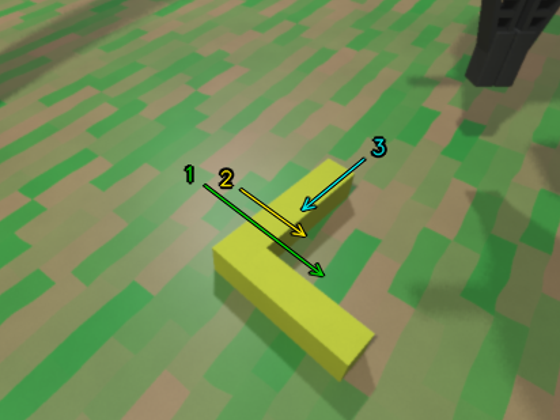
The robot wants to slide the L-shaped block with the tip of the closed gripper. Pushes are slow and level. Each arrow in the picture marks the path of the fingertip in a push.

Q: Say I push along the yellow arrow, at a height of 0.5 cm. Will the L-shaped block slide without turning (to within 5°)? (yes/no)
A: no
